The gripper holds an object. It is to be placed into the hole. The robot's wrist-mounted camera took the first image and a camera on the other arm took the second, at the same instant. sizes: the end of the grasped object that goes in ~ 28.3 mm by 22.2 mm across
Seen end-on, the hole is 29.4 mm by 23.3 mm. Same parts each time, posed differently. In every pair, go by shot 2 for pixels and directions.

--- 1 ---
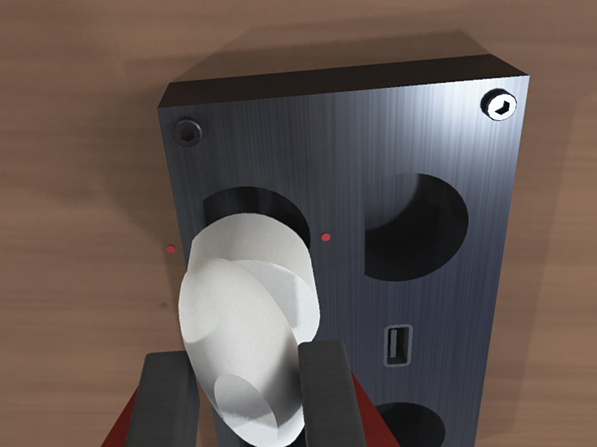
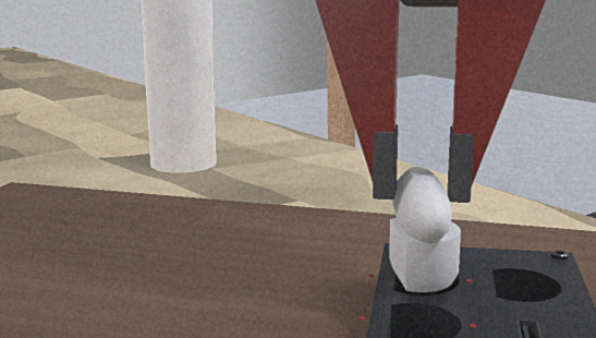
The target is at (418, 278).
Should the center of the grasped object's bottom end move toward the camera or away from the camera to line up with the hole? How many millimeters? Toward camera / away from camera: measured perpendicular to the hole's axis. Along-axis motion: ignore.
Away, 3 mm

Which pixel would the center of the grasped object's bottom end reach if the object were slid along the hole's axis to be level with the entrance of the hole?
(418, 282)

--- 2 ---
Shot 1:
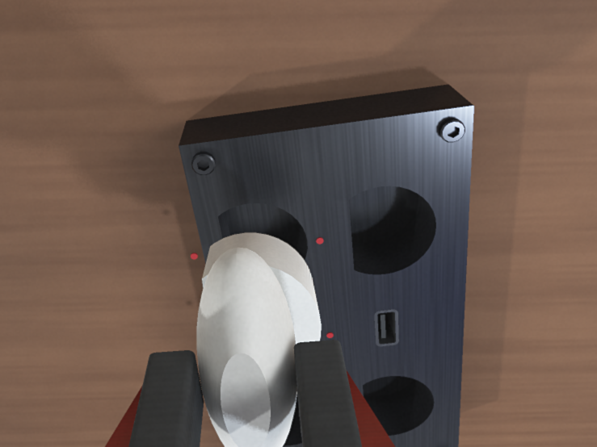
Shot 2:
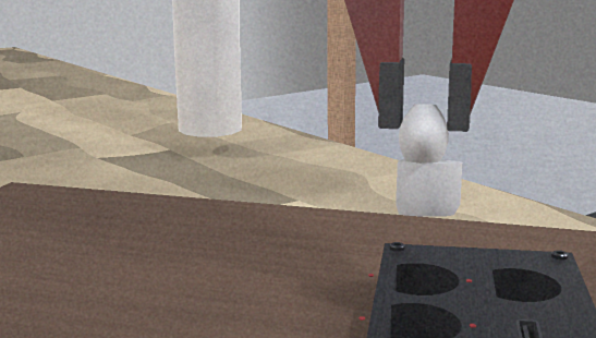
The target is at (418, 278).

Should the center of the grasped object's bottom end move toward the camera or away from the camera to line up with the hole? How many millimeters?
Toward, 7 mm

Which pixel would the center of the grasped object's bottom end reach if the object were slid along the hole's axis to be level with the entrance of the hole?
(418, 270)

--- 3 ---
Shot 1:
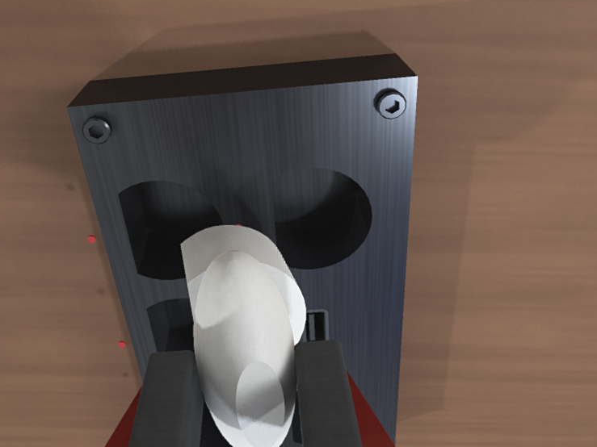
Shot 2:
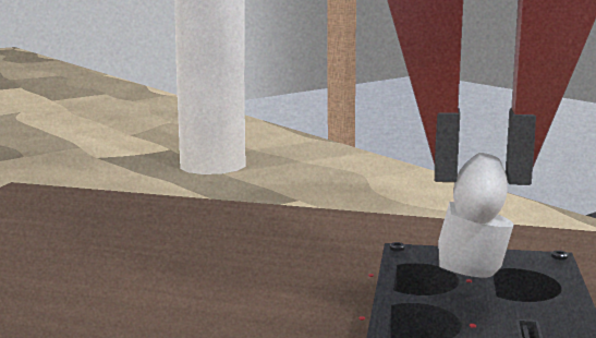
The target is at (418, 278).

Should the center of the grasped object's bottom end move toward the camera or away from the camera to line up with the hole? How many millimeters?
Away, 6 mm

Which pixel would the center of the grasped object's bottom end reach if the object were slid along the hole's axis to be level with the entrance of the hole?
(457, 287)

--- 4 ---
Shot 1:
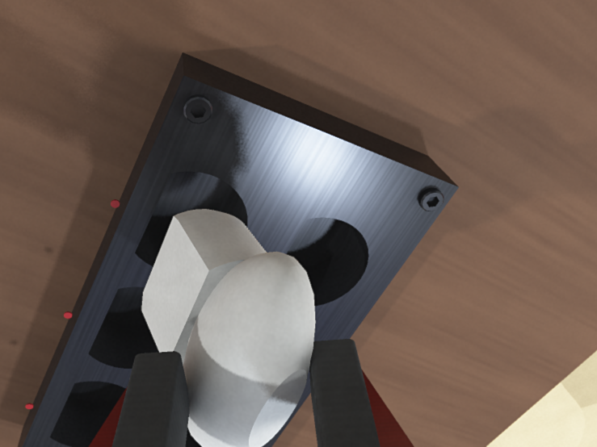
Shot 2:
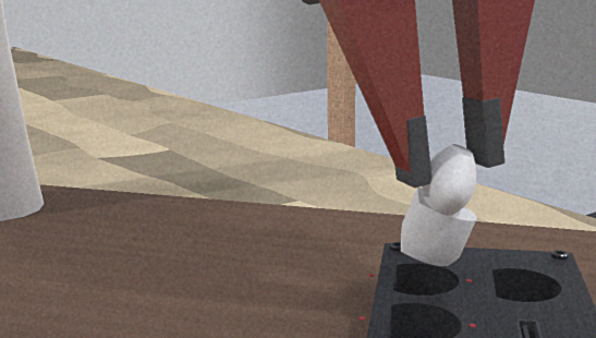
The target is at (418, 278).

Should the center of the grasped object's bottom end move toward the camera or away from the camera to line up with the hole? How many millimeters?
0 mm

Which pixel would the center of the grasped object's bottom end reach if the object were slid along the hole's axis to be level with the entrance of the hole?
(418, 278)

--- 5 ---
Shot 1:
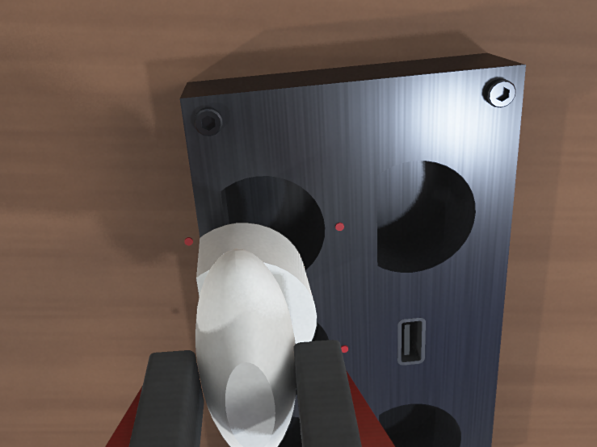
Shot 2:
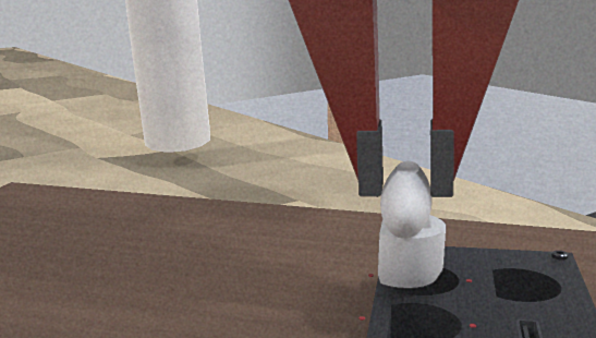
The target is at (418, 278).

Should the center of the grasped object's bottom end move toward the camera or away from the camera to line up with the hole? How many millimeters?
Away, 6 mm

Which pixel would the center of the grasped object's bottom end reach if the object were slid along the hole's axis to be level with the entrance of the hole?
(402, 284)

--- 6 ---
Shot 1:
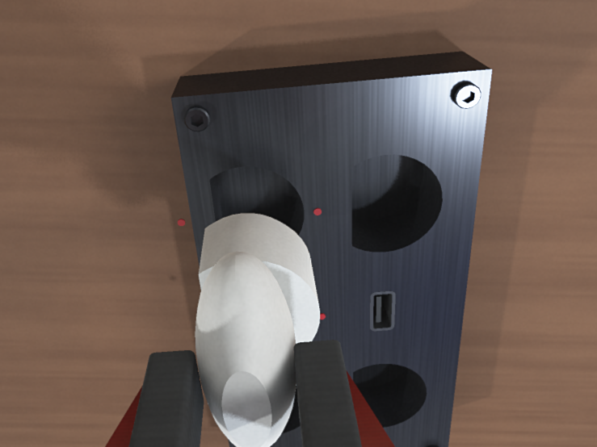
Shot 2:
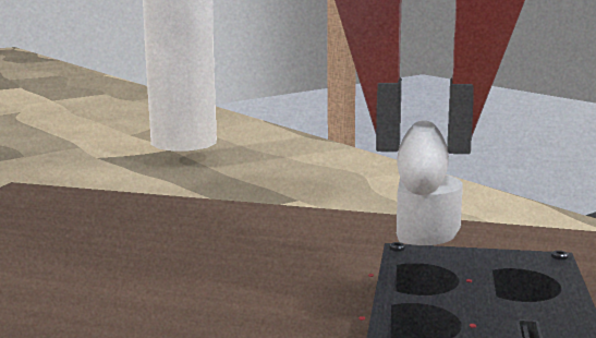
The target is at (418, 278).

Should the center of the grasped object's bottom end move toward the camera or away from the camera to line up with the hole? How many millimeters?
0 mm

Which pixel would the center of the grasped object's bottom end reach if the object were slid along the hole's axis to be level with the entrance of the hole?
(418, 278)
